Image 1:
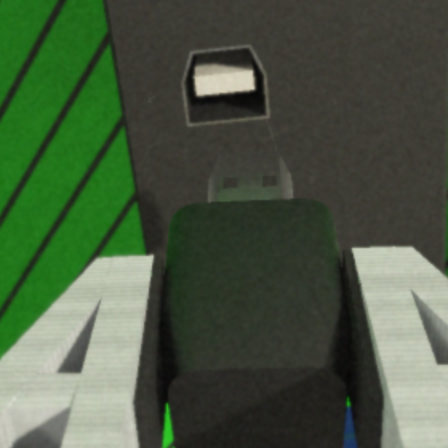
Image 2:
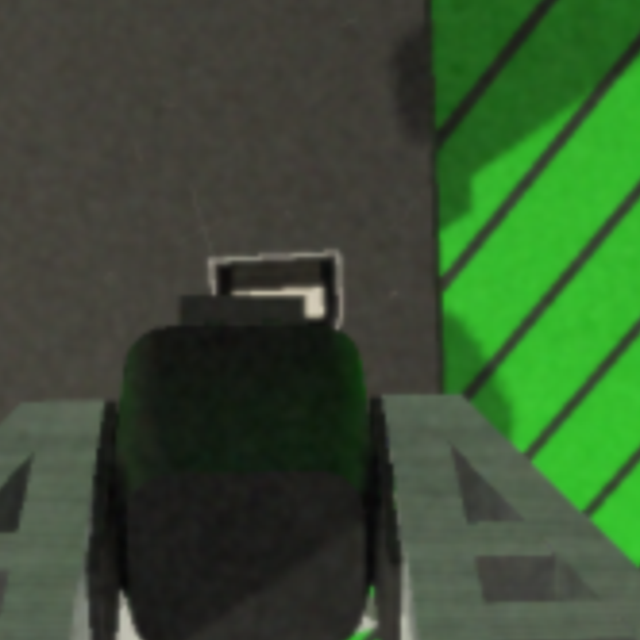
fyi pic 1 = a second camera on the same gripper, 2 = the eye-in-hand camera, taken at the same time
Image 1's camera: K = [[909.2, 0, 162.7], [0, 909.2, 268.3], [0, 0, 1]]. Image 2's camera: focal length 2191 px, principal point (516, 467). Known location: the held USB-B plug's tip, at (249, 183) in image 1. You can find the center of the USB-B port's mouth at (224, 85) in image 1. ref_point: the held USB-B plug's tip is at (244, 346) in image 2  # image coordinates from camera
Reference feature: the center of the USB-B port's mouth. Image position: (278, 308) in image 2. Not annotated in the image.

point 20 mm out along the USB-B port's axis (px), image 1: (222, 164)
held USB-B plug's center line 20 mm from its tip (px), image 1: (254, 314)
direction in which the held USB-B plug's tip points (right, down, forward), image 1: [0.06, -0.61, 0.79]
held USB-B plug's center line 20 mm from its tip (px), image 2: (245, 471)
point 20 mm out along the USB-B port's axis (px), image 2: (283, 441)
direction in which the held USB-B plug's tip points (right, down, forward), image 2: [-0.12, -0.41, 0.90]
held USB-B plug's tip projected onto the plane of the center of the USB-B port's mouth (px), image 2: (243, 252)
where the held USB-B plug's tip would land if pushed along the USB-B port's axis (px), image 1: (247, 122)

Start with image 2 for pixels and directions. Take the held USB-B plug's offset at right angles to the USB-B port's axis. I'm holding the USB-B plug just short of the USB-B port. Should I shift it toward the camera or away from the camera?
I should shift it away from the camera.

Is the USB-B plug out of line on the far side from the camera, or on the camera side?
On the camera side, 4.5 mm.

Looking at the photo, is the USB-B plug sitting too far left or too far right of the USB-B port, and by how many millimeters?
Too far left, 2.4 mm

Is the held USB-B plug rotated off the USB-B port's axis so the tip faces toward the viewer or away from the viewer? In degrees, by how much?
5° away

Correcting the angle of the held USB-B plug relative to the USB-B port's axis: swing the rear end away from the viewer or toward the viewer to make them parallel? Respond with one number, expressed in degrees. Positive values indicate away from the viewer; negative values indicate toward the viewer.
5

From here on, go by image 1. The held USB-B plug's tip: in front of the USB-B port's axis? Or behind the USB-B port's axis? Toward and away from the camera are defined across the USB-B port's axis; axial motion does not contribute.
behind

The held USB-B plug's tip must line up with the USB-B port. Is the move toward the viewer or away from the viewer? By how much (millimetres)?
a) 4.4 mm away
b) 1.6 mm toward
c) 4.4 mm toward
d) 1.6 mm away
c

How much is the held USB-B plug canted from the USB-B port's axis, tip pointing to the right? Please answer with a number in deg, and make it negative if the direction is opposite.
0
